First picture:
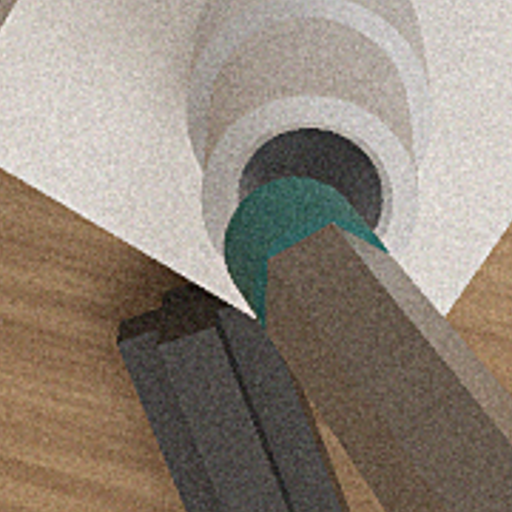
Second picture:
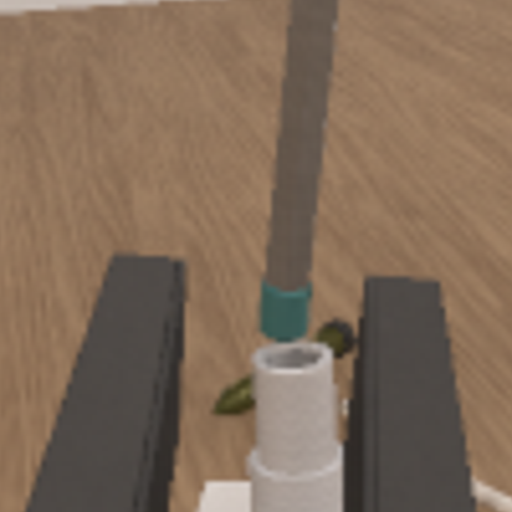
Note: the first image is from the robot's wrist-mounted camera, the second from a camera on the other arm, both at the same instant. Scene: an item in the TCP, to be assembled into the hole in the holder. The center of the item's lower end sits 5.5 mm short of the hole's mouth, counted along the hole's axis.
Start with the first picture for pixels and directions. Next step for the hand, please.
Tilt the item's rear end 13 degrees left and 2 degrees to the far side, pivoting on its leading end. Shift the item 2 mm right and 1 mm to the near side. Then push it straight in.
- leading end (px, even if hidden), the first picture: [289, 241]
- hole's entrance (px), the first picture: [310, 201]
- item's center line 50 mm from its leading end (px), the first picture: [468, 478]
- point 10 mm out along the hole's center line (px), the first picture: [310, 243]
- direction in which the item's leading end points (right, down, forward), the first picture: [-0.31, -0.41, 0.86]
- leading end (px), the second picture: [282, 331]
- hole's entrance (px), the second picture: [292, 356]
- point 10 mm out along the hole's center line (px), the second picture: [290, 312]
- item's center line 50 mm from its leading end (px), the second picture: [303, 120]
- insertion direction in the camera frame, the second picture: [0.04, 0.99, 0.16]
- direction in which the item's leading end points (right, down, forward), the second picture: [-0.09, 0.94, 0.34]
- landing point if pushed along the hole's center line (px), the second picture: [283, 355]
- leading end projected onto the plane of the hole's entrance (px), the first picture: [289, 217]
